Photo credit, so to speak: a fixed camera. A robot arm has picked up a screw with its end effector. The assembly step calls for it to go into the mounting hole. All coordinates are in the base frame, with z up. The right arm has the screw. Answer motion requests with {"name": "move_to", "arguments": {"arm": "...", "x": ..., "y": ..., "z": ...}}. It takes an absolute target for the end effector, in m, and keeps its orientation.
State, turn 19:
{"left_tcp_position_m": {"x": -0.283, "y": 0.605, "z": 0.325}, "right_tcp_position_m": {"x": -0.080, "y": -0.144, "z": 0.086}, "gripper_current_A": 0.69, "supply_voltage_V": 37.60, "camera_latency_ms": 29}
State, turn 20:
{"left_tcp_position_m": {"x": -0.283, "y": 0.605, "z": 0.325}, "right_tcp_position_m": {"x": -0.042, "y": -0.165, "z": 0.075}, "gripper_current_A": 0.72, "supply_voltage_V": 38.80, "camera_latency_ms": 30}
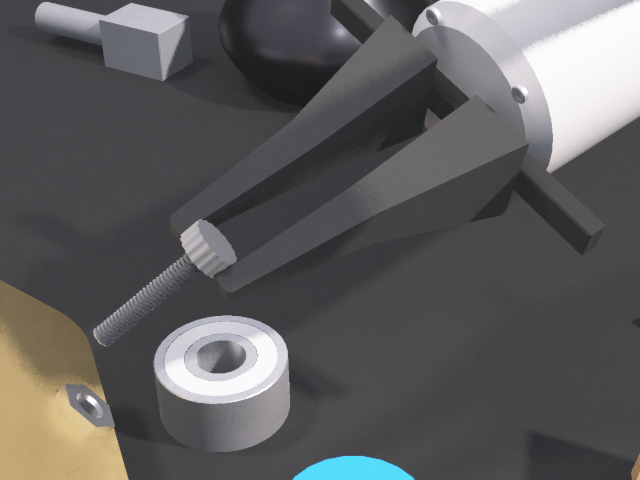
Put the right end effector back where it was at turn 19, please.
{"name": "move_to", "arguments": {"arm": "right", "x": -0.080, "y": -0.144, "z": 0.086}}
